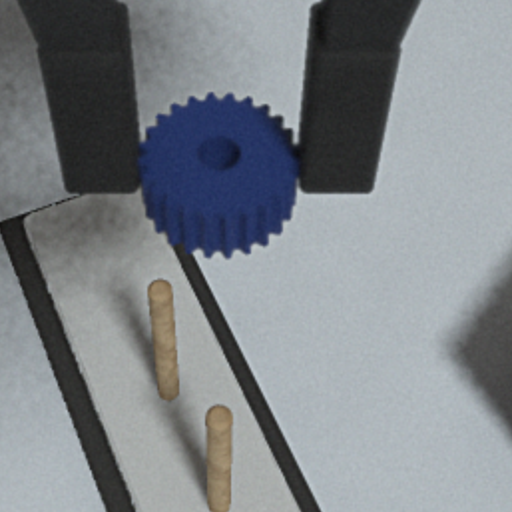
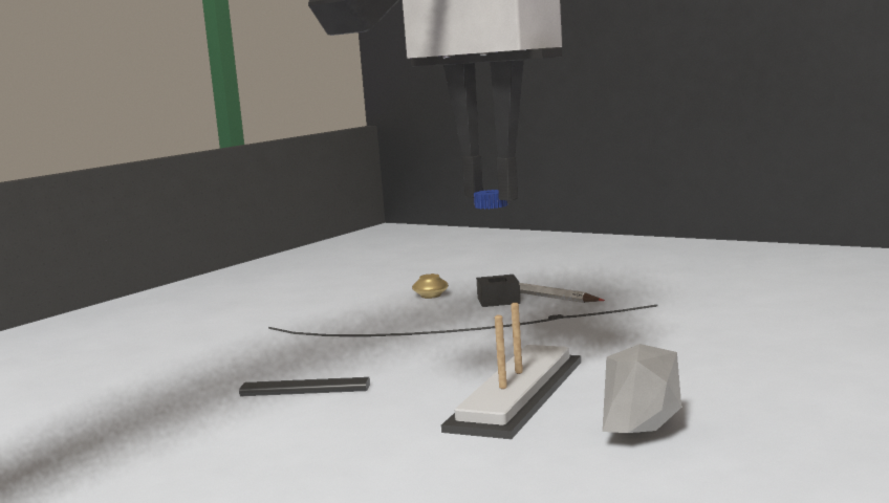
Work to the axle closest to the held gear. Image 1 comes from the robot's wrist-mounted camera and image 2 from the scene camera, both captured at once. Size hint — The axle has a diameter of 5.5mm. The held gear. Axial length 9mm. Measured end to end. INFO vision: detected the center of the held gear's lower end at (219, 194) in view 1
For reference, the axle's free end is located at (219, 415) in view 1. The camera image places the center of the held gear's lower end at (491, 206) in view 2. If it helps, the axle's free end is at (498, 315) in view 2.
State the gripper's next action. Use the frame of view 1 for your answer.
It's lined up and straight, so guide it straight on.
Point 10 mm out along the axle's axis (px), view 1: (219, 393)
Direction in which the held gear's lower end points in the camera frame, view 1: [0.00, 0.57, 0.82]
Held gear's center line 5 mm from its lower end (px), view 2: (490, 198)
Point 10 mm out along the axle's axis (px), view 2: (497, 301)
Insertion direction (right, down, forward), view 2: [0.07, 0.98, 0.20]
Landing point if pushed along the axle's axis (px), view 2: (498, 315)
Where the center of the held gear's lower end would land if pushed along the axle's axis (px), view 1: (219, 415)
